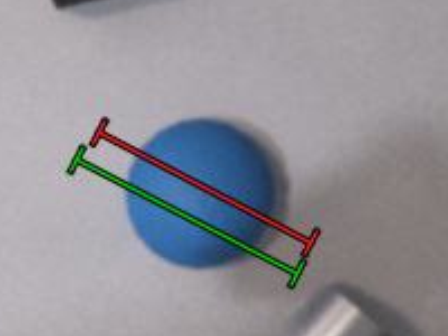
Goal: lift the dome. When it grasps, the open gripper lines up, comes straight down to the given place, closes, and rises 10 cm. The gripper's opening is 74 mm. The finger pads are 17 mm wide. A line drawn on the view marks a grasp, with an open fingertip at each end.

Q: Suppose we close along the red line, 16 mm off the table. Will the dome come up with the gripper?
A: No
